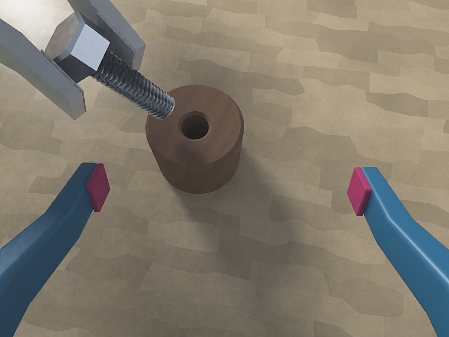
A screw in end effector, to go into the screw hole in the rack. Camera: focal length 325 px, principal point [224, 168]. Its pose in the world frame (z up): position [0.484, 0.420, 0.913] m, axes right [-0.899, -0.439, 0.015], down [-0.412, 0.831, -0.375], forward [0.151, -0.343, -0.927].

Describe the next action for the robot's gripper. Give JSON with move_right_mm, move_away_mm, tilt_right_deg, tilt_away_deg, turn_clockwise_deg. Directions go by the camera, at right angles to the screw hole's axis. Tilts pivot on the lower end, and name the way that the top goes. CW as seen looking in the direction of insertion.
{"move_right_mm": 11.4, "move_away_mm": -5.2, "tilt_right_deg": 33, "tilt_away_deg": -10, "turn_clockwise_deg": 0}
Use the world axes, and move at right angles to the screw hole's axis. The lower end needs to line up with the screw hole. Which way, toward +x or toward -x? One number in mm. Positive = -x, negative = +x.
+12
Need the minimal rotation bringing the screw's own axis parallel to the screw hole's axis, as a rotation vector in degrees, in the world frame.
[14, -31, 0]
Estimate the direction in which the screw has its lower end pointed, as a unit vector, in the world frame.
[-0.51, -0.23, -0.83]
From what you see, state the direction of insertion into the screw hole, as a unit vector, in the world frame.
[0.00, 0.00, -1.00]
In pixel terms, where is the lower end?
[165, 108]
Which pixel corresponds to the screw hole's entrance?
[194, 125]
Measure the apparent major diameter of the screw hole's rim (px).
28
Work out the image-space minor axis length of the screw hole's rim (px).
24
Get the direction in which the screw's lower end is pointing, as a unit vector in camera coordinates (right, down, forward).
[0.55, 0.33, 0.77]
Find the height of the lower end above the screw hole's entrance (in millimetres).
11
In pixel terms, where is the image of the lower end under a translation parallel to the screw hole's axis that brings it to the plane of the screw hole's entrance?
[168, 121]
